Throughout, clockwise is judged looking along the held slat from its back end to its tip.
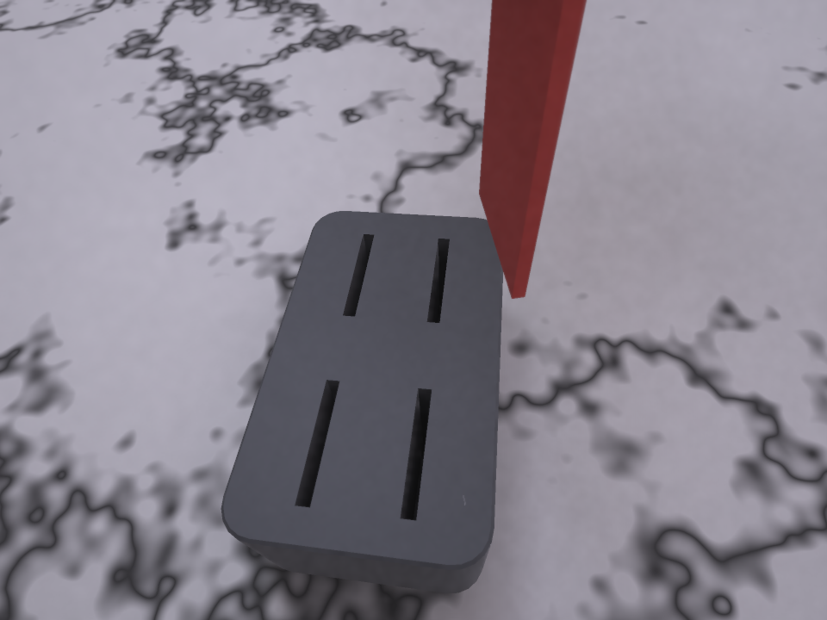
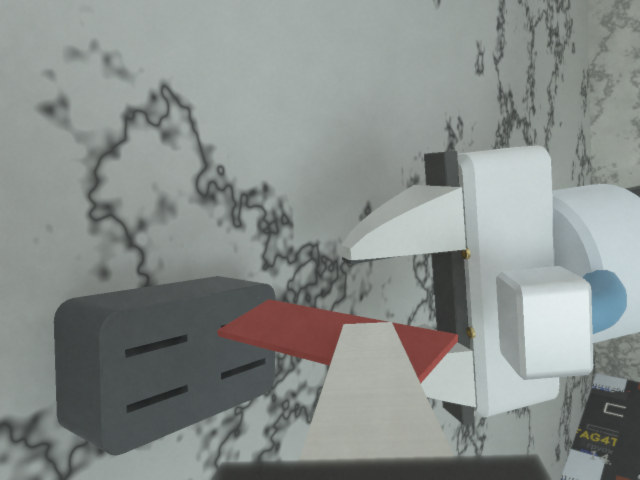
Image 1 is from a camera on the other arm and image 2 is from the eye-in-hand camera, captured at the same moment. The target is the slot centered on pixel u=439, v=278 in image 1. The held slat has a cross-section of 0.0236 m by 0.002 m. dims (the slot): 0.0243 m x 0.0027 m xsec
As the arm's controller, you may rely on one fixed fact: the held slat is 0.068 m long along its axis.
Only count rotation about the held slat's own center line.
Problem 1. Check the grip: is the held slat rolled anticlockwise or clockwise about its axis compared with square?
Anticlockwise
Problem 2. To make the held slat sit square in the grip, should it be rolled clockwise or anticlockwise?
Clockwise
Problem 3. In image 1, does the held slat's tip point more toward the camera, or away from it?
Away
